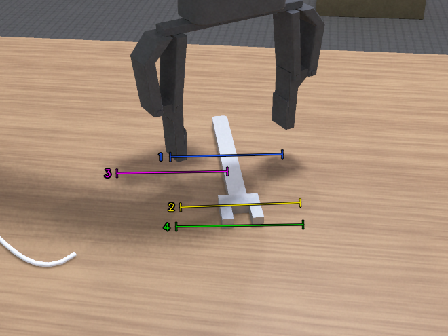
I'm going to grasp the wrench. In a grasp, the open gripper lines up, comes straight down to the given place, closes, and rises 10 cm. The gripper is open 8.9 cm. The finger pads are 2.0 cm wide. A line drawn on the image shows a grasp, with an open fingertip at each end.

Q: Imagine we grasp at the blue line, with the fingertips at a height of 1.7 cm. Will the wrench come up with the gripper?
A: No
